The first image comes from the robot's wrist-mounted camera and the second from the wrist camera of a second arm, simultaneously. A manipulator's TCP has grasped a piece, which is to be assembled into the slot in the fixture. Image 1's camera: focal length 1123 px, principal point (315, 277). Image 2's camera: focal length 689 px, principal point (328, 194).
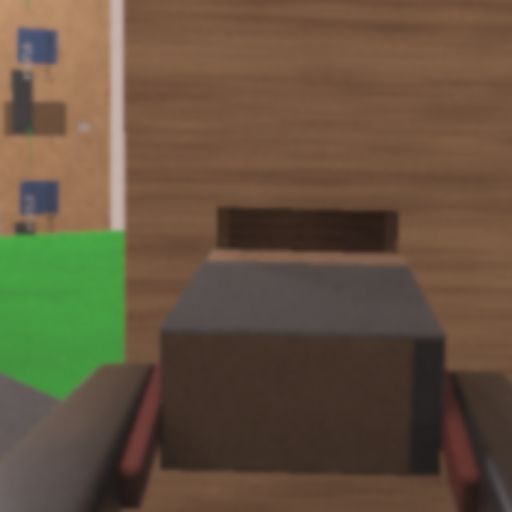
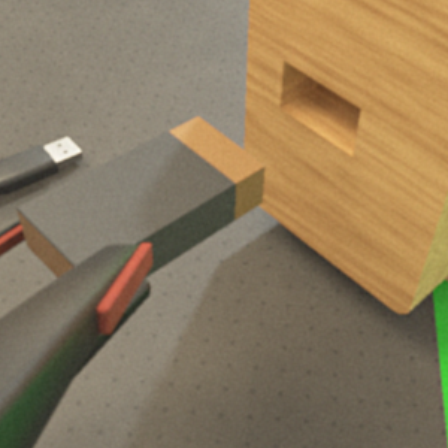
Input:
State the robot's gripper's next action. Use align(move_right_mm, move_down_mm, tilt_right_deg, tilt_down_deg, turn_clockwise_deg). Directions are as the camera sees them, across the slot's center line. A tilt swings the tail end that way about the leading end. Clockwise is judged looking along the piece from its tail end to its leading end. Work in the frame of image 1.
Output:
align(0.1, -0.3, 0, 0, 0)
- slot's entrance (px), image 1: (306, 261)
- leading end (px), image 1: (305, 299)
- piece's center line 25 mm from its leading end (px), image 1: (304, 335)
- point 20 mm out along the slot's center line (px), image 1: (306, 279)
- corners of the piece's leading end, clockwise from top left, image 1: (211, 249), (401, 254), (398, 349), (210, 345)
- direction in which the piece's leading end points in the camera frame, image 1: [0.00, -0.16, 0.99]
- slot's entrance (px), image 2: (318, 108)
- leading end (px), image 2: (230, 158)
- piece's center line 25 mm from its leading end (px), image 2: (160, 198)
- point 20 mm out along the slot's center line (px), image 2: (273, 133)
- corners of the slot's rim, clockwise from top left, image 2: (283, 60), (361, 108), (352, 156), (280, 107)
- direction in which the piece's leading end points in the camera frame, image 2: [0.67, -0.46, 0.58]
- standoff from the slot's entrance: 37.0 mm
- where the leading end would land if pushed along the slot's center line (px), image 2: (317, 108)
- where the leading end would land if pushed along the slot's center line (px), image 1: (306, 263)
